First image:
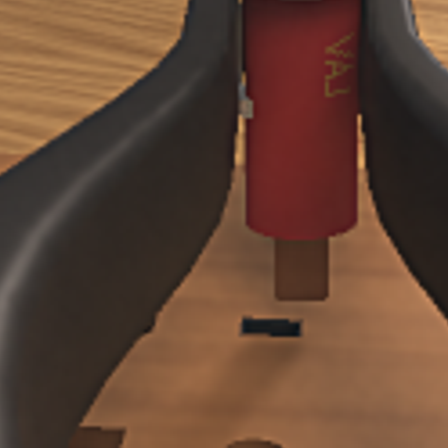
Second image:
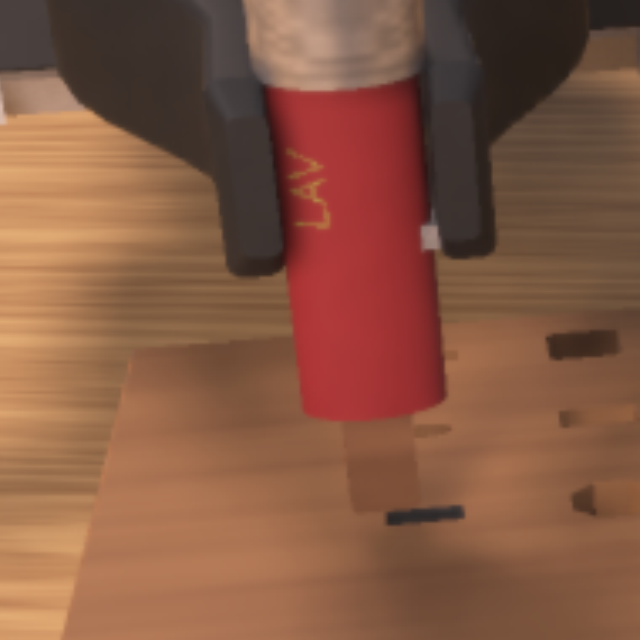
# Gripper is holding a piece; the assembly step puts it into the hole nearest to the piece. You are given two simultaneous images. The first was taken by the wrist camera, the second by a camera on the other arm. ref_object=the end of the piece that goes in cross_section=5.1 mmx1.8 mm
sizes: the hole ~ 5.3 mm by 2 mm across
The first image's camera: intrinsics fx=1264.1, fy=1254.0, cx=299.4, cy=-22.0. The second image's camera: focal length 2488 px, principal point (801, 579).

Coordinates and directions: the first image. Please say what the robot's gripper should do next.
Twist the piece 5° clockwise, as seen from its rear end. Shift the piece 2.9 mm left and 2.0 mm toward the camera. Then guide it straight in.

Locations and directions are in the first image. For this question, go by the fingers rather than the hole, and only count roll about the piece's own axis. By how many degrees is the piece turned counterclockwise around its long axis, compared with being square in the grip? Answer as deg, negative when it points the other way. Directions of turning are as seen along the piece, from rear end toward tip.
1
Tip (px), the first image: (301, 296)
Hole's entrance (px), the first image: (271, 327)
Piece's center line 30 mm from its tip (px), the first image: (301, 12)
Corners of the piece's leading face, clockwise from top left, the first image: (277, 292), (324, 291), (325, 301), (278, 301)
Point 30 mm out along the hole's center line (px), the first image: (272, 47)
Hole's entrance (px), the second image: (425, 515)
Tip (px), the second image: (385, 505)
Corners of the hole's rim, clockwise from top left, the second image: (389, 513), (459, 506), (460, 517), (390, 524)
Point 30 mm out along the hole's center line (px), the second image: (383, 132)
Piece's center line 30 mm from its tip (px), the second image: (345, 117)
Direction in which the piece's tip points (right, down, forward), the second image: [0.01, 0.88, 0.47]
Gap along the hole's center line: 2.1 mm
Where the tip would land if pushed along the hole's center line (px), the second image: (388, 531)
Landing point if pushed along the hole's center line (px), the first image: (301, 314)

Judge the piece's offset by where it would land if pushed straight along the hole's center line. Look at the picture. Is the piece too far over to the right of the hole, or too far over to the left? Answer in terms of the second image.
left

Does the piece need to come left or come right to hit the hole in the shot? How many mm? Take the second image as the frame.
Right, 2.8 mm
